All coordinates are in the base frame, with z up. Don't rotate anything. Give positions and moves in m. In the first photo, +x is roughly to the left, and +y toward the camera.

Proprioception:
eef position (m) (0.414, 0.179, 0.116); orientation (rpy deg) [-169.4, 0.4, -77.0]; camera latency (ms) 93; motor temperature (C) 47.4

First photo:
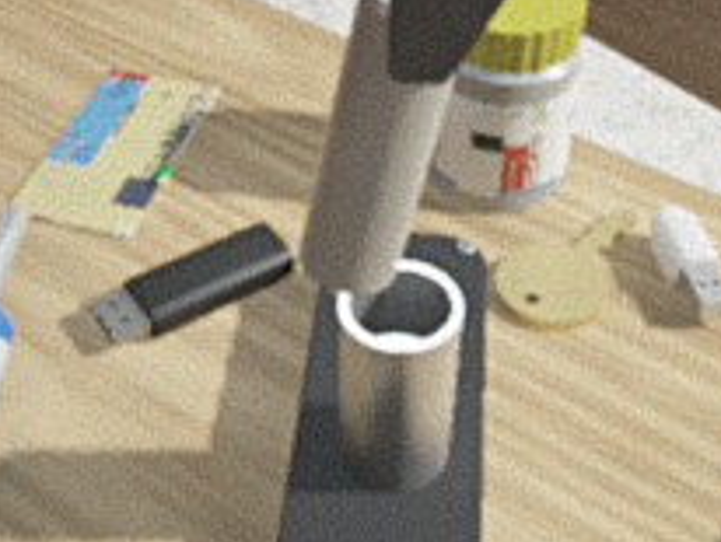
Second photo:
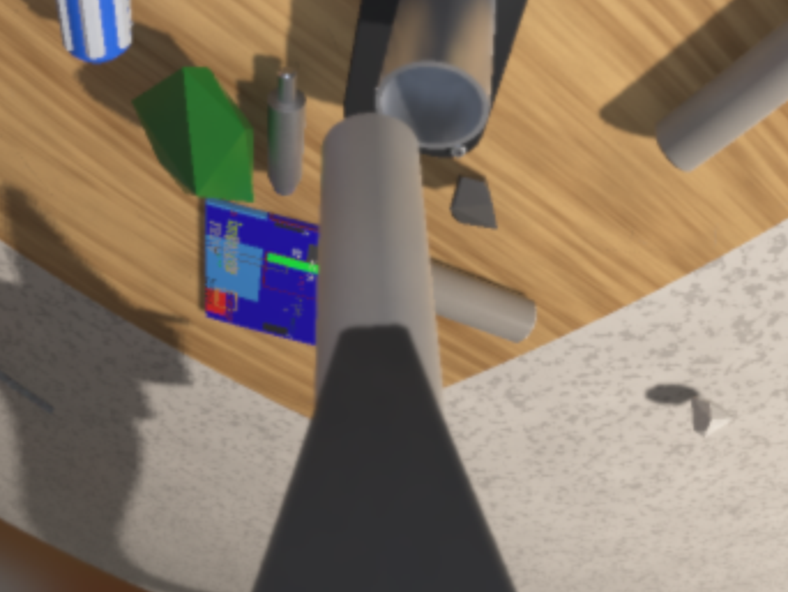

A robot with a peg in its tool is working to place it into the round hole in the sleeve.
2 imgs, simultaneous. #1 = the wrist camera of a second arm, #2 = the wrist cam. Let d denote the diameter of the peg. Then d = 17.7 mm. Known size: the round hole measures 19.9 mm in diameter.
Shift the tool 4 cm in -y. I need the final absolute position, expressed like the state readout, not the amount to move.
(0.414, 0.139, 0.116)
